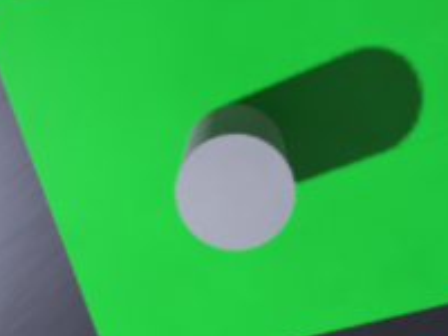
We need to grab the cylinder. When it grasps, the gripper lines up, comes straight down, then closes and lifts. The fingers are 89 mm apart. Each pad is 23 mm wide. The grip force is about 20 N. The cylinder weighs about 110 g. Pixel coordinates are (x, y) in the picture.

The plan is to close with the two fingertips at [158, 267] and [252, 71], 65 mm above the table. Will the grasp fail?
No
